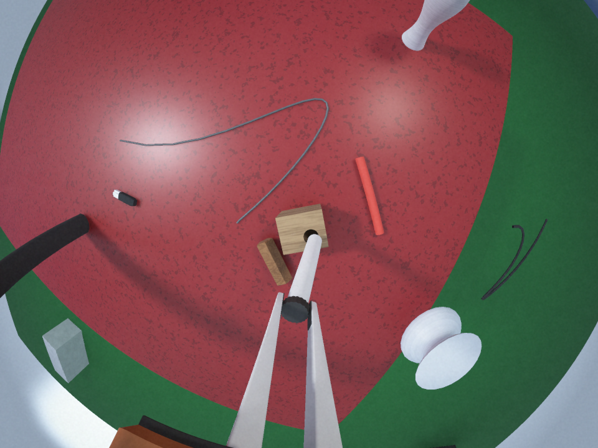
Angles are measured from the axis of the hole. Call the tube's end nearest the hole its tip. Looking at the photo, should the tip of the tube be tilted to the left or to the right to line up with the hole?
To the left.
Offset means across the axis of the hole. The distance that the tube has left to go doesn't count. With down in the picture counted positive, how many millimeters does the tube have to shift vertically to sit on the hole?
-2.2 mm
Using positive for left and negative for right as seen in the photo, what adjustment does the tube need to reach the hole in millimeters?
+4.2 mm
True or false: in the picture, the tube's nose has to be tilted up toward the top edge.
False
